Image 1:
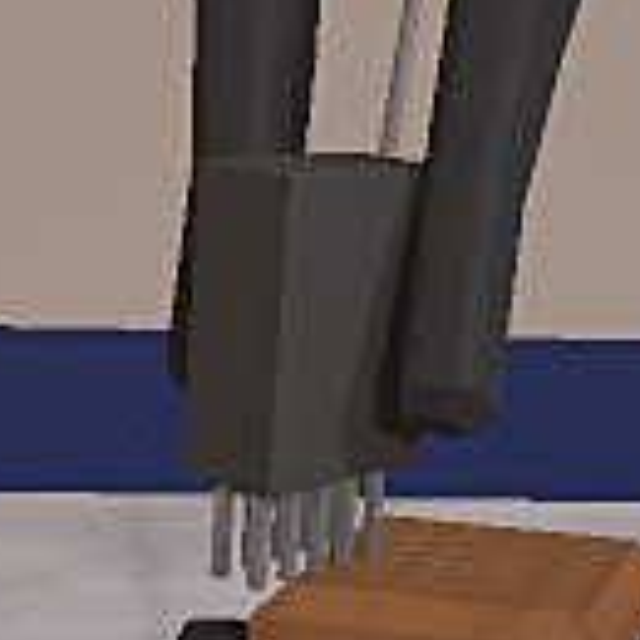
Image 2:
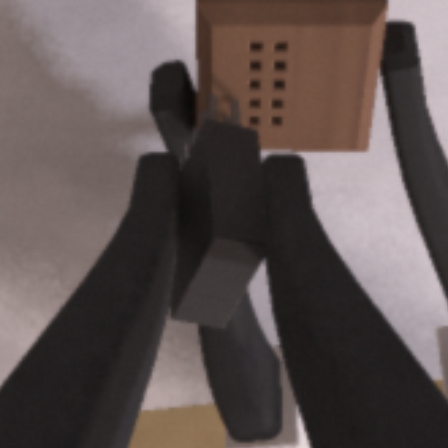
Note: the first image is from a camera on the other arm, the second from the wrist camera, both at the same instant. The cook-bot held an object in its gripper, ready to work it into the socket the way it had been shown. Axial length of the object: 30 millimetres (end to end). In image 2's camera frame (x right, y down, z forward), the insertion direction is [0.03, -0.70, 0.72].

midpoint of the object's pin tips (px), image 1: (296, 564)
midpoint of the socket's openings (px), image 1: (436, 552)
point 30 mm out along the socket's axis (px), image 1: (452, 163)
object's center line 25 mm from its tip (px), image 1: (321, 233)
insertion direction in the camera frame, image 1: [-0.03, 0.95, 0.32]
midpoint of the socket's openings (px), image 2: (266, 85)
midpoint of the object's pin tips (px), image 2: (207, 132)
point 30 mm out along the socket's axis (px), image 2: (272, 234)
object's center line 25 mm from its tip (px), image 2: (216, 256)
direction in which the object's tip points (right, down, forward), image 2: [-0.03, -0.71, 0.70]
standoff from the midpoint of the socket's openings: 0 mm
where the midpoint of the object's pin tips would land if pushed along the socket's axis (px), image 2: (207, 130)
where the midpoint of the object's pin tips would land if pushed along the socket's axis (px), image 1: (296, 568)
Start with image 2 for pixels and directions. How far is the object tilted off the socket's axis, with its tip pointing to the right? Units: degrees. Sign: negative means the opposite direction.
-3.7
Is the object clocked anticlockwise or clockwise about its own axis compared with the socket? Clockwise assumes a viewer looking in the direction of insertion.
clockwise
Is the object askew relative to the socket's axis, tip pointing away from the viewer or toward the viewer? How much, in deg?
toward, 1.3 degrees
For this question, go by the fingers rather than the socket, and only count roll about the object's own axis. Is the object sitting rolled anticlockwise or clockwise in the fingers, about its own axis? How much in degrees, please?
clockwise, 19.5 degrees
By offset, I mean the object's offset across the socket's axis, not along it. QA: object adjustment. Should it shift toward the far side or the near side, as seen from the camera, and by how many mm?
Near side, 9 mm
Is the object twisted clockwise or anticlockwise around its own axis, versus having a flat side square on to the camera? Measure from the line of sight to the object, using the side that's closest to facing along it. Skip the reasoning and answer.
clockwise
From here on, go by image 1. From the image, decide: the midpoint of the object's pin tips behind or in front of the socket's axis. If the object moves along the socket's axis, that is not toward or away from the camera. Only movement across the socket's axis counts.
in front
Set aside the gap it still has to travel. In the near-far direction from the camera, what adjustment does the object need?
Move it farther from the camera.
